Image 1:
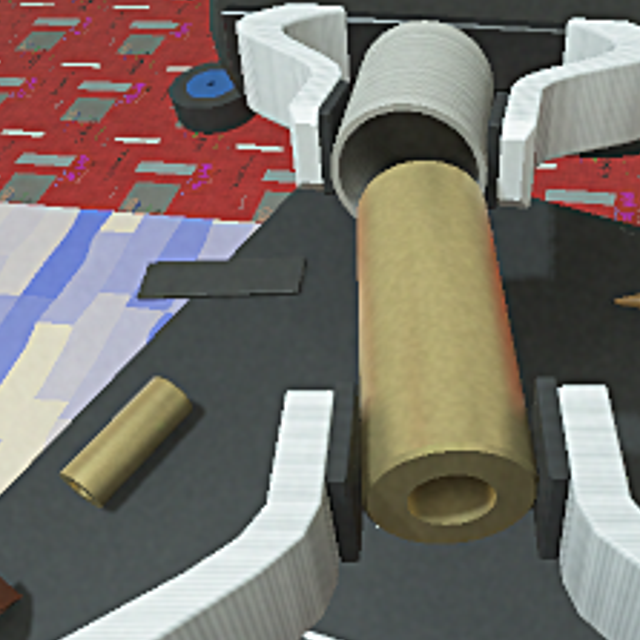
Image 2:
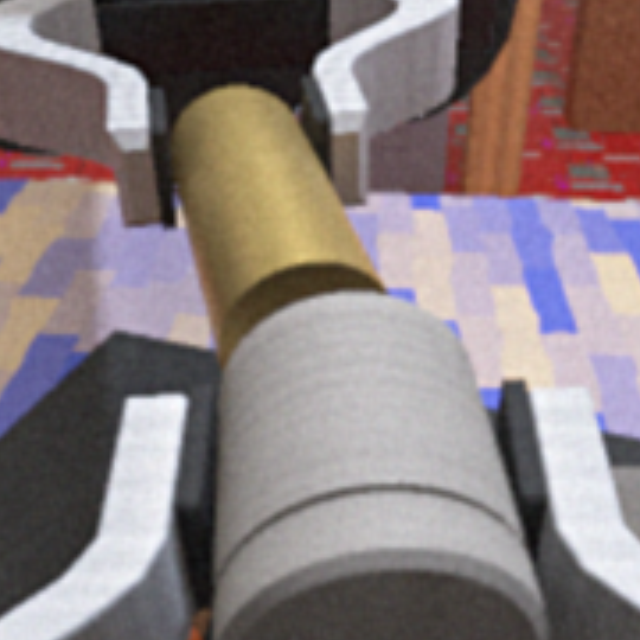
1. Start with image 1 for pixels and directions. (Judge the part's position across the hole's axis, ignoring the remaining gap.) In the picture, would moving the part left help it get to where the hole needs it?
Yes
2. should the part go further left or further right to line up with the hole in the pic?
further left
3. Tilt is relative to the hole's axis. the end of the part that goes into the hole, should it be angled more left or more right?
right
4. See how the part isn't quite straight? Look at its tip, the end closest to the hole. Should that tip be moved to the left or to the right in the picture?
Right
